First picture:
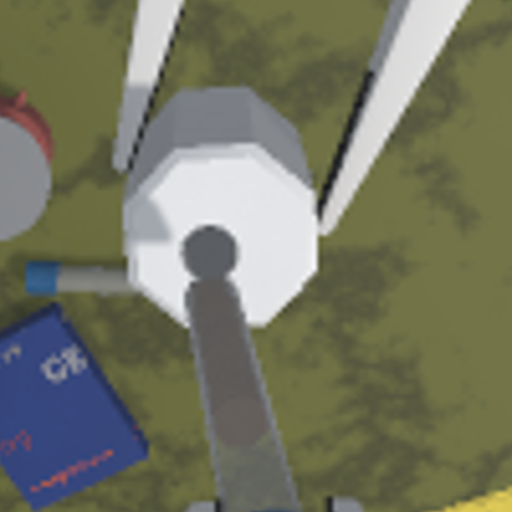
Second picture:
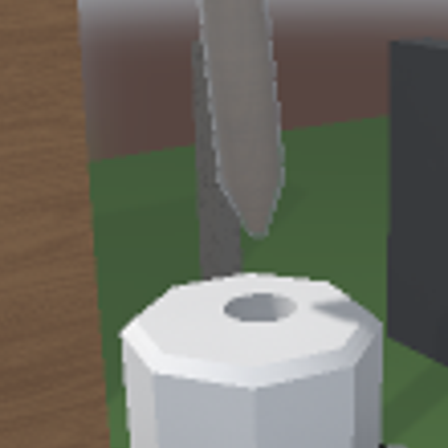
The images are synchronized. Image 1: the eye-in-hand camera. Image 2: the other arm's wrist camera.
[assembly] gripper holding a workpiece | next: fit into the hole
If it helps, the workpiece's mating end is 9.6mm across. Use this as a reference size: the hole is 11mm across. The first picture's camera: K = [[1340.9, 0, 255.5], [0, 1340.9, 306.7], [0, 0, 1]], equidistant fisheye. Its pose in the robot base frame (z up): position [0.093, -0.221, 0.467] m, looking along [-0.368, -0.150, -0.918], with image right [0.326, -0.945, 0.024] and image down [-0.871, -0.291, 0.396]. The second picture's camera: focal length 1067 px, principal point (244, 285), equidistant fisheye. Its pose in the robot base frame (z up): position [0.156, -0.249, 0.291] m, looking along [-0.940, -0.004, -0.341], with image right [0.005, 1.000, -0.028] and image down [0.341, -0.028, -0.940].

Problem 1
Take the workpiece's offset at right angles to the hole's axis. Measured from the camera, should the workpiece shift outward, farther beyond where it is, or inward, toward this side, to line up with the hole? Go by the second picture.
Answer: Inward
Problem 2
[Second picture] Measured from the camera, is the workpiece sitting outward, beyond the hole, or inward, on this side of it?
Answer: Outward
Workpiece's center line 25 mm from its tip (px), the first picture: (220, 334)
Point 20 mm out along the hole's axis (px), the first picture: (210, 291)
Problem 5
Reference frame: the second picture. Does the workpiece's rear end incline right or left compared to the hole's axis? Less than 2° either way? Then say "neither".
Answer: Left
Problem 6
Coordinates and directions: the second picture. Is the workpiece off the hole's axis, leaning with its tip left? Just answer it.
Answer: No
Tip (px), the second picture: (257, 235)
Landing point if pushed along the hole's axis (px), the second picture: (259, 303)
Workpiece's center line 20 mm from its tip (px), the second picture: (243, 103)
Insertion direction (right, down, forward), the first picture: [-0.04, -0.37, 0.93]
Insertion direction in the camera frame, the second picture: [0.03, 0.93, 0.37]
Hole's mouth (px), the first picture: (209, 253)
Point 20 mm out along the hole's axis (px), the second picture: (256, 178)
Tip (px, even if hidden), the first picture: (207, 281)
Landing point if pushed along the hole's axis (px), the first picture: (207, 260)
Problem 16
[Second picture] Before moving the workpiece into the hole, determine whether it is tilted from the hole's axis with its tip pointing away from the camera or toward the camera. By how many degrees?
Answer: Away, 2°
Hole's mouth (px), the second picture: (260, 307)
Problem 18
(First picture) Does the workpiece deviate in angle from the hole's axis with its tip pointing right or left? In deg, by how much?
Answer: Left, 4°
